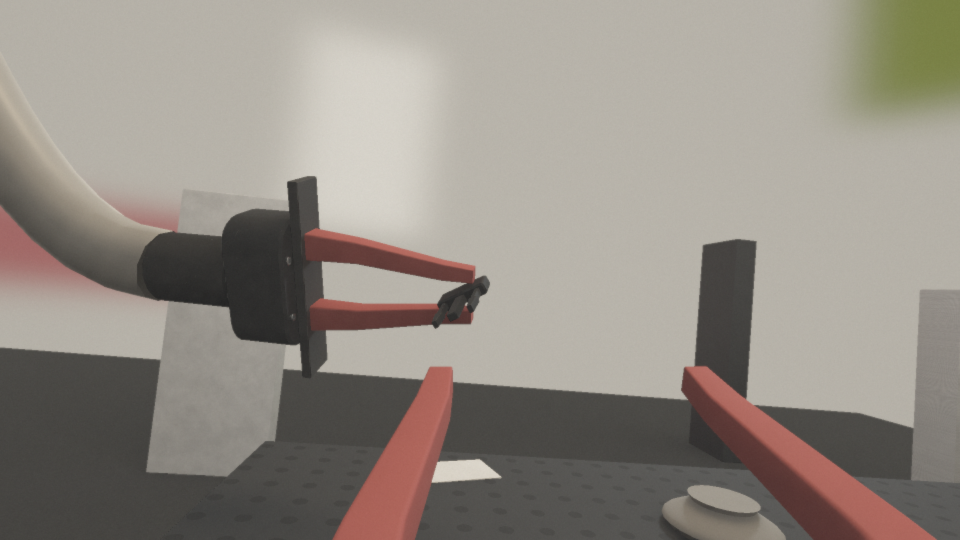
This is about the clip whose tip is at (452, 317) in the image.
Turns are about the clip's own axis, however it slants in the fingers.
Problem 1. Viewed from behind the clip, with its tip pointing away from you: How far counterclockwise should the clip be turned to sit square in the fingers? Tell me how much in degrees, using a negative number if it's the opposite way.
30.7
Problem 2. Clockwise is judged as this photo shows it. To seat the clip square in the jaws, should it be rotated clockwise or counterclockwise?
clockwise
